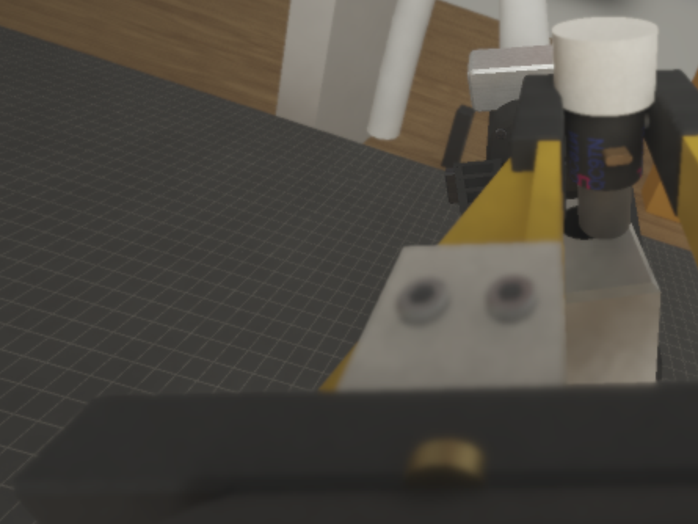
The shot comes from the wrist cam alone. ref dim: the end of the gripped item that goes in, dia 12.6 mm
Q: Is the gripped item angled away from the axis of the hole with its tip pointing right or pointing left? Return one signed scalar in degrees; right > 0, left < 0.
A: 0.0

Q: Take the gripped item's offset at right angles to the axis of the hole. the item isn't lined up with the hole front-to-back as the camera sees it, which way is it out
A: forward, toward the camera

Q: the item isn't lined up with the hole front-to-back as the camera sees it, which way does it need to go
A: back, away from the camera

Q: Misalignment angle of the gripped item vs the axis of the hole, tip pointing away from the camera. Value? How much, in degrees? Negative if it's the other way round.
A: 0.0

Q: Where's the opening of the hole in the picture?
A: (583, 221)

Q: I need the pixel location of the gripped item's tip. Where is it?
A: (604, 223)

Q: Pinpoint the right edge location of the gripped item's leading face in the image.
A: (628, 223)

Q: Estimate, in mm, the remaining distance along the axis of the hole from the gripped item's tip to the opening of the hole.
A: 1.3 mm

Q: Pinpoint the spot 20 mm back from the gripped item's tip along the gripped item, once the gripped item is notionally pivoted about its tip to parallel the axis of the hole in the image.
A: (604, 151)

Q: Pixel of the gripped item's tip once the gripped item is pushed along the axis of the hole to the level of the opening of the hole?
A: (604, 227)

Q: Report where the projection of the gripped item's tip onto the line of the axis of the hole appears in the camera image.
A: (583, 217)

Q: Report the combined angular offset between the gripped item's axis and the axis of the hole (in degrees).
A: 0.0
